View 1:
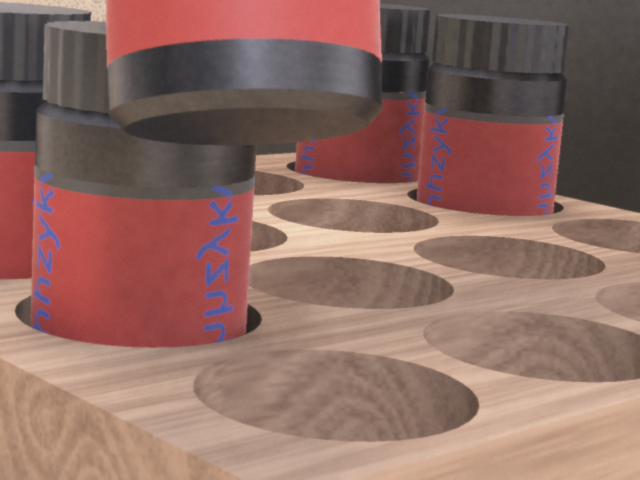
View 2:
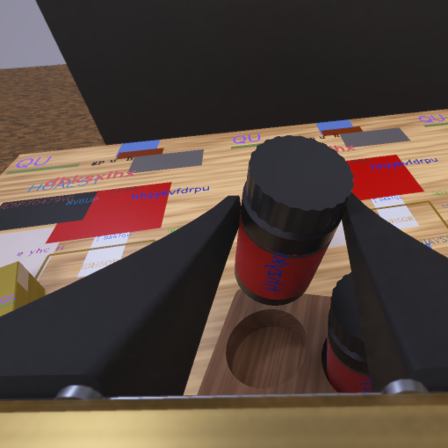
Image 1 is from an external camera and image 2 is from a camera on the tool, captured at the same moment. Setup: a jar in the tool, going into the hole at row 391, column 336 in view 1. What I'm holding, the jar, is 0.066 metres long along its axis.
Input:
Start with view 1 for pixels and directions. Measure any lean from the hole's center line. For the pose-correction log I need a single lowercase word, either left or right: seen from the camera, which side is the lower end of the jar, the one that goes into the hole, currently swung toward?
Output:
right
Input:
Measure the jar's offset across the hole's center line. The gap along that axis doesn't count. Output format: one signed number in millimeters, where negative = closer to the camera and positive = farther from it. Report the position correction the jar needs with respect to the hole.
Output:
9.5
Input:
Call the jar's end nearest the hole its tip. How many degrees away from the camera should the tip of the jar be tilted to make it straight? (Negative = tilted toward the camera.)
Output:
16°
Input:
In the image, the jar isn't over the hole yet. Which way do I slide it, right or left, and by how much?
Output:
Right, 14.9 mm
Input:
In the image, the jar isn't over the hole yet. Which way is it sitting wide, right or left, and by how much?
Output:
Left, 14.9 mm
